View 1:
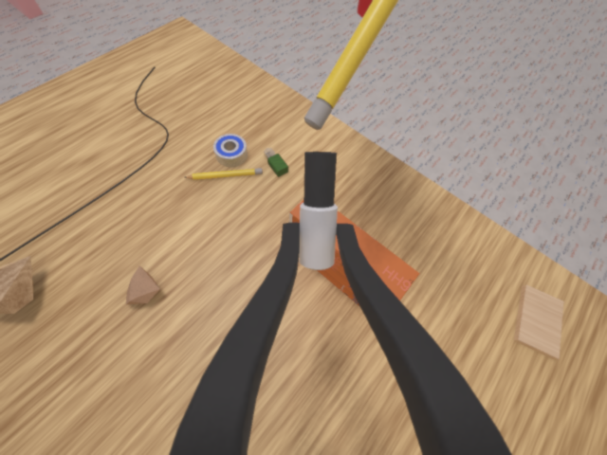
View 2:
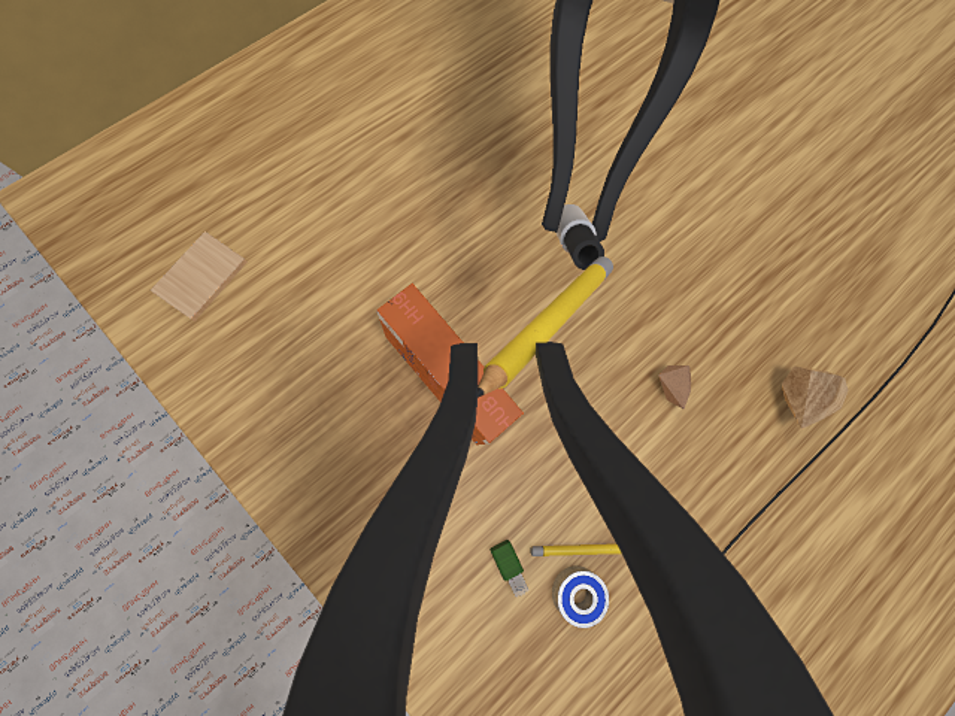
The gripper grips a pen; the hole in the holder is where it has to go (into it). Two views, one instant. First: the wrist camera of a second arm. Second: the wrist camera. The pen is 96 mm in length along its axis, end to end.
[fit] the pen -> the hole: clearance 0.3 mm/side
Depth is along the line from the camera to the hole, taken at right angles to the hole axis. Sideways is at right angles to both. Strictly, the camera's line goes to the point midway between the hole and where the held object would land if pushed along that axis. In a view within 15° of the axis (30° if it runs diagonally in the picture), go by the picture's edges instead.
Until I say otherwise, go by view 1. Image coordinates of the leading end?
(311, 125)

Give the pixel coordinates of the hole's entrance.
(320, 152)

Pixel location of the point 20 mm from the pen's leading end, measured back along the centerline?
(339, 77)

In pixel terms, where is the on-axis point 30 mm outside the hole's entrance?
(323, 66)

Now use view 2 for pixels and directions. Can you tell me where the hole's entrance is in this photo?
(588, 255)

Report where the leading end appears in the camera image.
(604, 265)

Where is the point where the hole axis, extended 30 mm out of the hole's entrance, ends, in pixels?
(606, 286)

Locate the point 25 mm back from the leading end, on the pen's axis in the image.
(580, 289)

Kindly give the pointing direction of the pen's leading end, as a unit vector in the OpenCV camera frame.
[0.52, -0.49, 0.70]

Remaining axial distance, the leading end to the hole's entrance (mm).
10 mm

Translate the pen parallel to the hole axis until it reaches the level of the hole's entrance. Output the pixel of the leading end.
(598, 256)

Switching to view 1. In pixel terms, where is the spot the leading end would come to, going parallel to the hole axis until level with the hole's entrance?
(310, 152)

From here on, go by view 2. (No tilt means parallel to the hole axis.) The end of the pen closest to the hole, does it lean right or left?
It leans right.

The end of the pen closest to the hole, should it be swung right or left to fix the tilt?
It should be swung left.

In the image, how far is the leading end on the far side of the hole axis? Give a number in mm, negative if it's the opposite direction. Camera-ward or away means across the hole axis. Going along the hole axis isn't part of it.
3

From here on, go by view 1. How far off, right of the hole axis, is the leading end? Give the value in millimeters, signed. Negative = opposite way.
-4

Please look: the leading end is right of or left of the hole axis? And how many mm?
4 mm left
